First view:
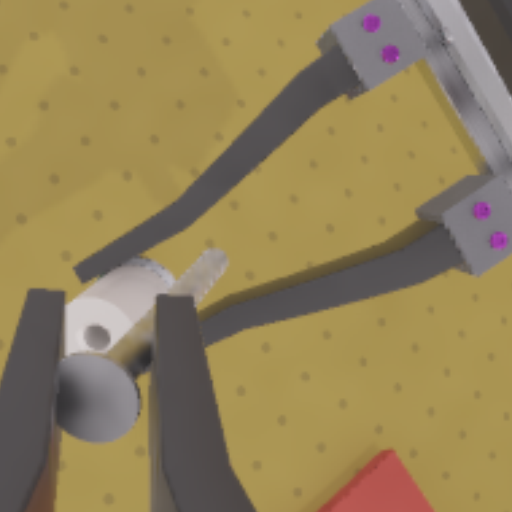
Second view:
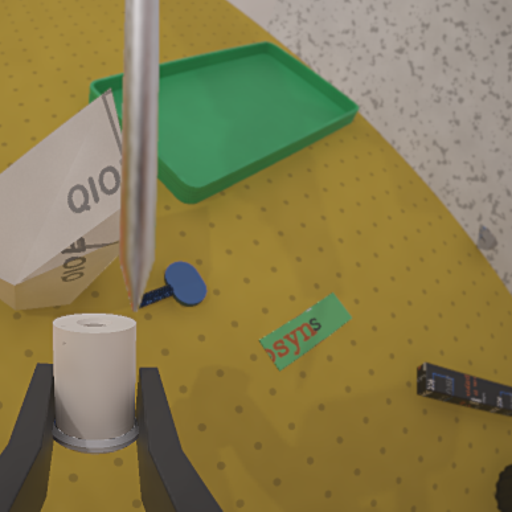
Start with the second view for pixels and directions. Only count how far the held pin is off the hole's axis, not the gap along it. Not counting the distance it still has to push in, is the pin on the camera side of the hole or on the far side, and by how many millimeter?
On the camera side, 37.4 mm.

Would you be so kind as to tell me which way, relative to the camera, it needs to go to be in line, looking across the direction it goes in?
Away from the camera

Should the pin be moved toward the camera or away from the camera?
away from the camera

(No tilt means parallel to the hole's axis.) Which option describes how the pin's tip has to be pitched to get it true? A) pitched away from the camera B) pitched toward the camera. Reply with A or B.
B

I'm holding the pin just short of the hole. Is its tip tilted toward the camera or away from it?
Away from the camera.

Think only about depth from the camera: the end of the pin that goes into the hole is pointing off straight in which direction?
Away from the camera

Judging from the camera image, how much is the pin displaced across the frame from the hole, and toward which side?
6.8 mm toward the right
